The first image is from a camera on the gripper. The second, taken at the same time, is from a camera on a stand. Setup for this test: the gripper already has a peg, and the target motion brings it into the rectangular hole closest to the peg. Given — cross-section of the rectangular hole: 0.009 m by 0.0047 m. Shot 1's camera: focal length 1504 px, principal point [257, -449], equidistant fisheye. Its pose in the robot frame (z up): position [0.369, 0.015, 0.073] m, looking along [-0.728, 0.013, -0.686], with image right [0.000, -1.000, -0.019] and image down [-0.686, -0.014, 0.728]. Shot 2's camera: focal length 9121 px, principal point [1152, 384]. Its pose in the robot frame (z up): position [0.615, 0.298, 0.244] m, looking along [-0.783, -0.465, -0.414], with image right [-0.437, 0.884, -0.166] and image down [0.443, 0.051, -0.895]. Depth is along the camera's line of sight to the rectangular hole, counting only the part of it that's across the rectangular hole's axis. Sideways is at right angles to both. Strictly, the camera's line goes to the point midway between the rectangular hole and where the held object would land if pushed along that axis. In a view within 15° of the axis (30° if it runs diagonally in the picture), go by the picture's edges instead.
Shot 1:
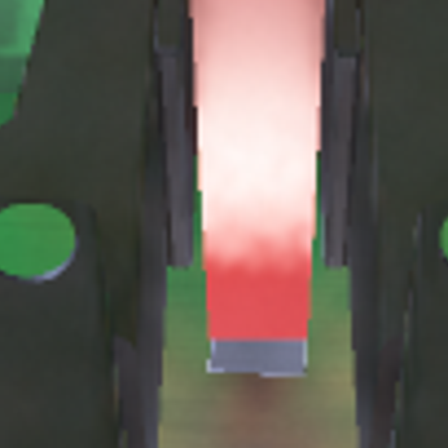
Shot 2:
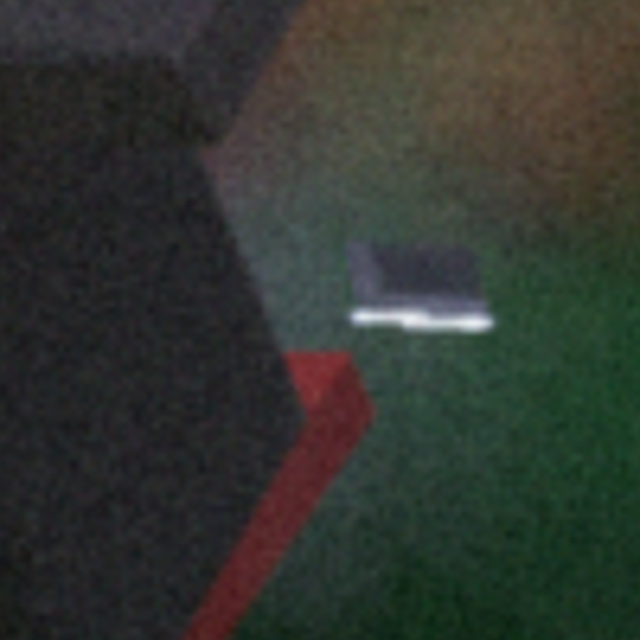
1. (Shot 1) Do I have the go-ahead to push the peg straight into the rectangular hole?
No. Tilt the peg's tail end 14° down in the image, pivoting on its tip. Then guide it straight in.
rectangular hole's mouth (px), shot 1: [258, 348]
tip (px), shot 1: [258, 317]
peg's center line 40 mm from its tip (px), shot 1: [258, 46]
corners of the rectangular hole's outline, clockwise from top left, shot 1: [212, 325], [304, 326], [304, 372], [211, 370]
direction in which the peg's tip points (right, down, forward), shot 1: [0.00, 0.84, 0.54]
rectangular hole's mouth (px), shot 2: [413, 282]
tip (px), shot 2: [298, 381]
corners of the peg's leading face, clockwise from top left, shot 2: [221, 348], [350, 353], [376, 413], [248, 408]
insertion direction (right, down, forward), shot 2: [0.44, -0.44, 0.78]
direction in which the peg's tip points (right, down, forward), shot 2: [0.38, -0.65, 0.66]
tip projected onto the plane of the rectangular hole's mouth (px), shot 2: [412, 282]
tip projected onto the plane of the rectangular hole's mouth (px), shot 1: [258, 349]
